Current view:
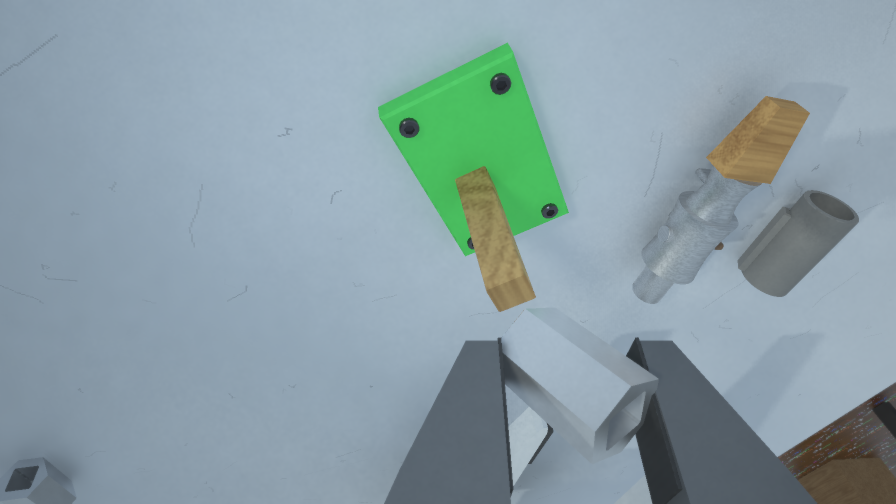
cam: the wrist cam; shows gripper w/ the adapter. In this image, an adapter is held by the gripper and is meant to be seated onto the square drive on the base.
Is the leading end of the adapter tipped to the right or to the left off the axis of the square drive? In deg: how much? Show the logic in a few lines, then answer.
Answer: Leading end at (525, 341)
20 mm back along its center line: (596, 398)
If it were straight, that would be at (553, 426)
The difference has a component of 50.6 px to the right
At about 5.25 px/mm, that's 50.6 / 5.25 = 9.6 mm
Its back end leans asin(9.6 / 20) = 29° that way, so its leading end points to the left
Final answer: left, 29°

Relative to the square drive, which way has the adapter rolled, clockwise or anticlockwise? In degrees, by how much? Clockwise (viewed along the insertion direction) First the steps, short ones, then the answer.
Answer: Across its leading end, its midline runs from (495, 361) to (553, 322)
Matched to the square drive, that would run from (498, 369) to (551, 314)
So it's rolled about 21° clockwise
Final answer: clockwise, 21°

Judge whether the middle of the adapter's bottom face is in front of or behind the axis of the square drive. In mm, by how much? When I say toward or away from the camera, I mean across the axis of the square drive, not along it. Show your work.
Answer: Leading end at (525, 341), square drive at (511, 294)
Gap along the axis ≈ 10.9 mm
Pushed straight on, it lands at (513, 303)
Its miss has a component of 9.3 px away from the viewer
Scale that way ≈ 2.63 px/mm
Offset = 9.3 / 2.63 = 3.5 mm
Final answer: behind, 3.5 mm

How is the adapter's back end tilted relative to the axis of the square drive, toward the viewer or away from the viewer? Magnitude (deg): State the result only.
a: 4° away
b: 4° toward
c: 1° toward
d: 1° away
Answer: b
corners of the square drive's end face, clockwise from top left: (485, 290), (524, 274), (536, 297), (499, 312)
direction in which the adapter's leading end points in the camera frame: [-0.58, -0.42, 0.70]
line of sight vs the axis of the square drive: 52°
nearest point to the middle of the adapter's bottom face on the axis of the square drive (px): (524, 332)
